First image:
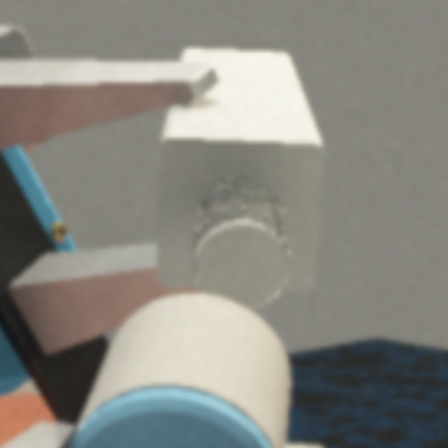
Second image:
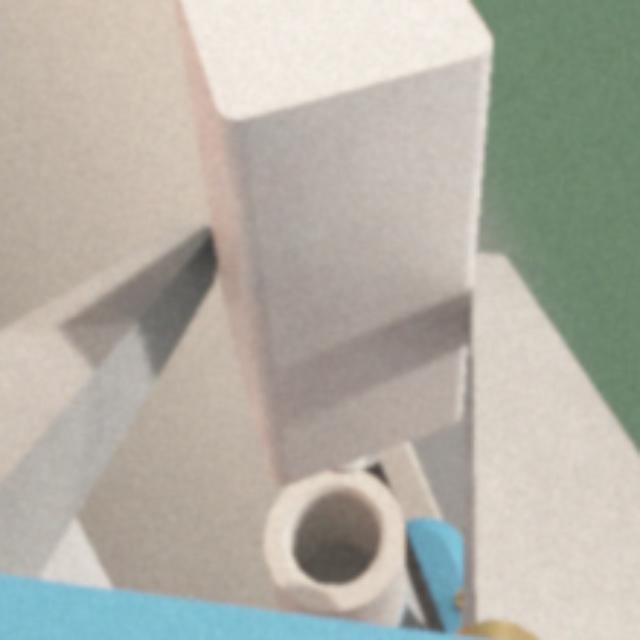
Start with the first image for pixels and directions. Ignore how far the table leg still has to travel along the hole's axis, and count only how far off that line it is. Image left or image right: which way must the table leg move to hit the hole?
Image left

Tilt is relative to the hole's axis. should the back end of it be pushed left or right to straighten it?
right

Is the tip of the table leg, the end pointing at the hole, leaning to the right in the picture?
Yes

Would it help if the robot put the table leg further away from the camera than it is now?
Yes

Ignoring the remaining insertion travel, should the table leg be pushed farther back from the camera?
Yes.

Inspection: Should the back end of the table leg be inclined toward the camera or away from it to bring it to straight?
The back end should be inclined 2° toward the camera.
